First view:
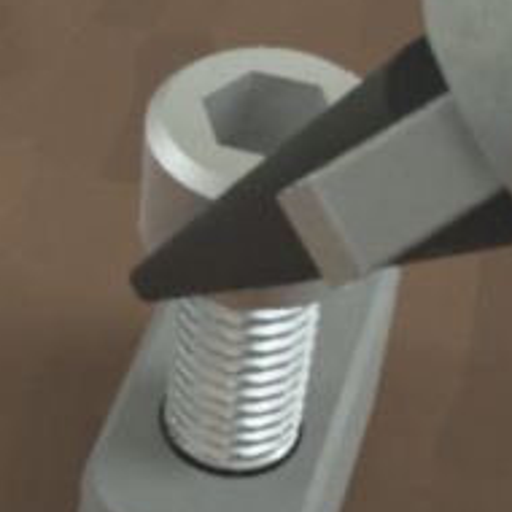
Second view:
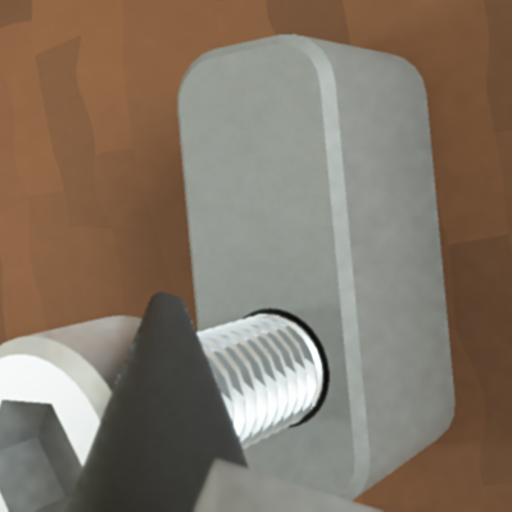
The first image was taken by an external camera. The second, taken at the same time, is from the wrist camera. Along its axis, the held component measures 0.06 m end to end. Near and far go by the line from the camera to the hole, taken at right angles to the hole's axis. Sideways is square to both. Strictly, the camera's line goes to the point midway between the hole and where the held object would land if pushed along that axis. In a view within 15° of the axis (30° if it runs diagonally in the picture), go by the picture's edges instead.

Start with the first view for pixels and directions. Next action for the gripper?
It's lined up and straight, so guide it straight in.
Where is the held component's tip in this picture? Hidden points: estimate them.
(231, 421)
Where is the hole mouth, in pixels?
(230, 421)
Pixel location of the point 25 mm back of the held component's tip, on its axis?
(246, 306)
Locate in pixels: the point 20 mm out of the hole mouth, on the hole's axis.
(241, 331)
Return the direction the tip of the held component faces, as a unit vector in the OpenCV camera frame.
[0.05, 0.71, 0.70]
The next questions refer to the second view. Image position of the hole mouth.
(275, 368)
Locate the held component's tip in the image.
(275, 368)
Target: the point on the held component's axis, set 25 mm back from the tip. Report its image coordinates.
(194, 399)
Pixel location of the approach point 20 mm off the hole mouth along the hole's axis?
(212, 392)
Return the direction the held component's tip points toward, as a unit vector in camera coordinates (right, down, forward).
[0.60, -0.05, 0.80]
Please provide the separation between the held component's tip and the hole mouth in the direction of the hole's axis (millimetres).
0
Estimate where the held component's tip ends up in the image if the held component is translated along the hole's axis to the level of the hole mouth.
(276, 368)
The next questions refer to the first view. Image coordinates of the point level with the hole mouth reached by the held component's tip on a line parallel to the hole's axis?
(231, 421)
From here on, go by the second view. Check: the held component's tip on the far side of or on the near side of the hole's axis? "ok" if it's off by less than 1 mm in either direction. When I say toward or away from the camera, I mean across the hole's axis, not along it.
ok
